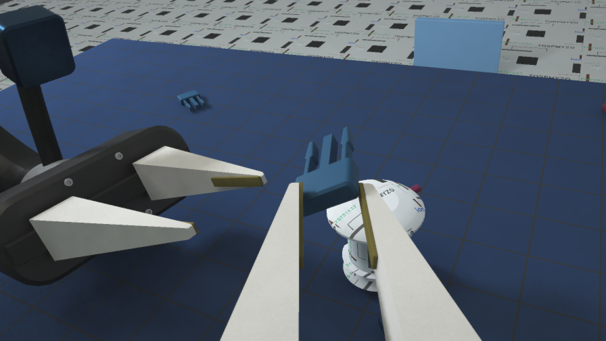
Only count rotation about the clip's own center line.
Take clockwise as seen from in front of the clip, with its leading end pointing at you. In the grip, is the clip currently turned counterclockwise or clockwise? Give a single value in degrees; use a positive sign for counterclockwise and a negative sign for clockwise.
-31
